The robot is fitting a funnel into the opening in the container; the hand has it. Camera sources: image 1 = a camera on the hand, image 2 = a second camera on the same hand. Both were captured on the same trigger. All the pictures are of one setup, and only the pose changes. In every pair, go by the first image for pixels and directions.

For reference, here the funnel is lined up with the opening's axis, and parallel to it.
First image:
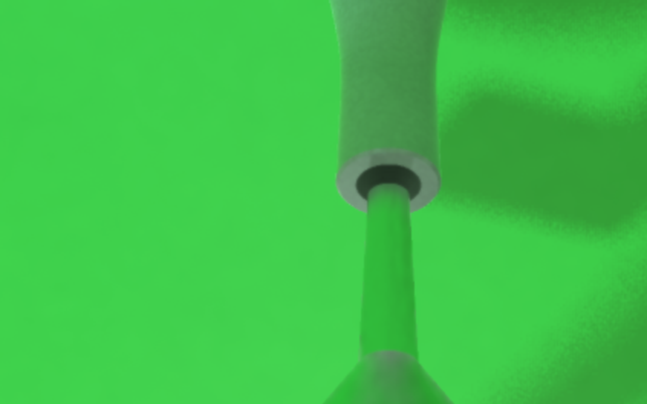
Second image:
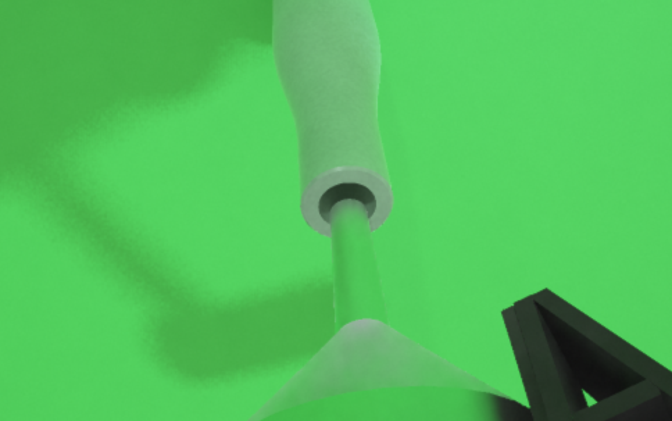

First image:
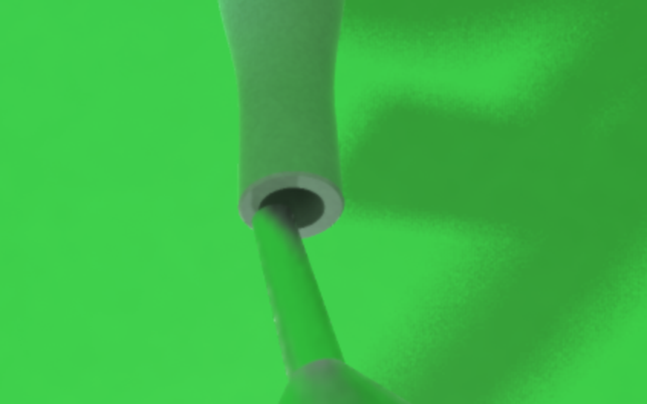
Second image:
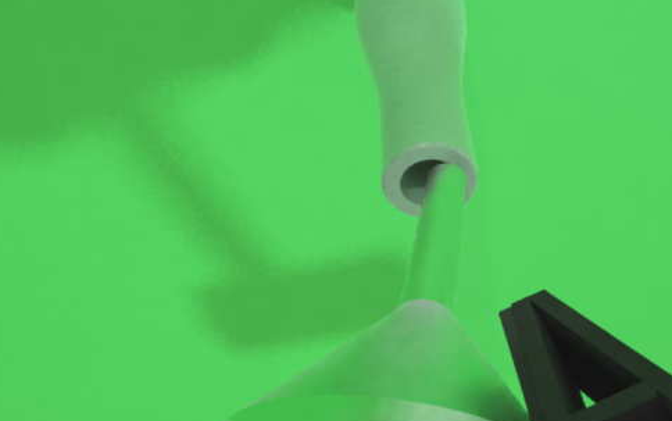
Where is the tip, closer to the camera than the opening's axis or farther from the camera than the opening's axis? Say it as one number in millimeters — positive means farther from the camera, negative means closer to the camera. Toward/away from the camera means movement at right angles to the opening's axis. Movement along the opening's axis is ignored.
0.9

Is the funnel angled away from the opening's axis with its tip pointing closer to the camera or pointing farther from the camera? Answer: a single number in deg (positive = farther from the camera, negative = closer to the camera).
2

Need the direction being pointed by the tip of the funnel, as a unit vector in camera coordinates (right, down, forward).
[-0.30, -0.68, 0.67]

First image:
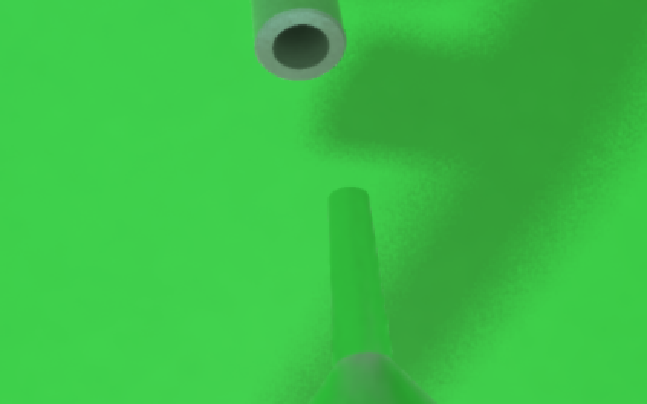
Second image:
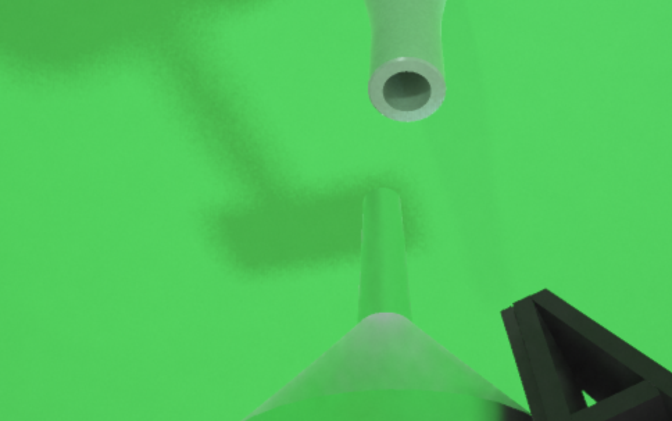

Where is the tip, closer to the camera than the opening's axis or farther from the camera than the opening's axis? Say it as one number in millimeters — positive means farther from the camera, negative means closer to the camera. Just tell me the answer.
2.1

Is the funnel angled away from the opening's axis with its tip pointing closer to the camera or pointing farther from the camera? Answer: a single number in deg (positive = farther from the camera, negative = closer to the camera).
-2

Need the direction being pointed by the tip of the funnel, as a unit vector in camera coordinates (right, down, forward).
[-0.10, -0.73, 0.67]

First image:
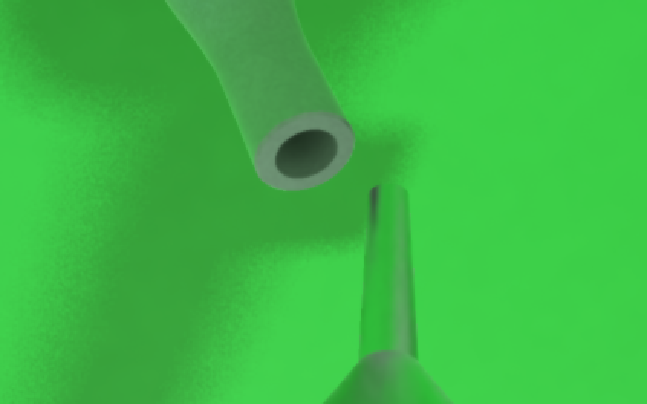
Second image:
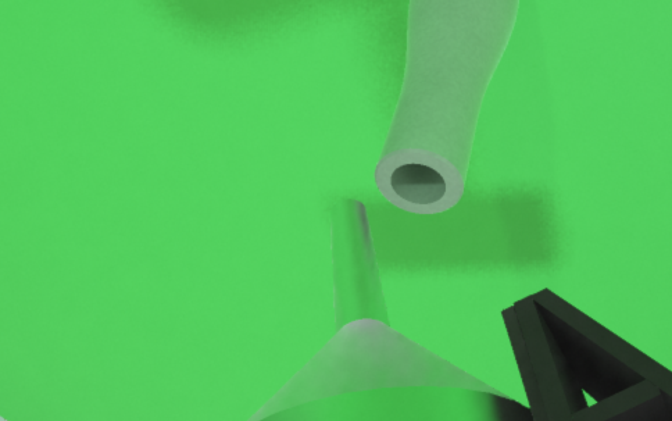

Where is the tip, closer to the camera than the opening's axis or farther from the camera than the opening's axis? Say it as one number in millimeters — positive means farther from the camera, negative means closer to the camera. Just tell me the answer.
4.8

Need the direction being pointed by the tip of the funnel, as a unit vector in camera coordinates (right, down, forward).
[0.00, -0.74, 0.67]
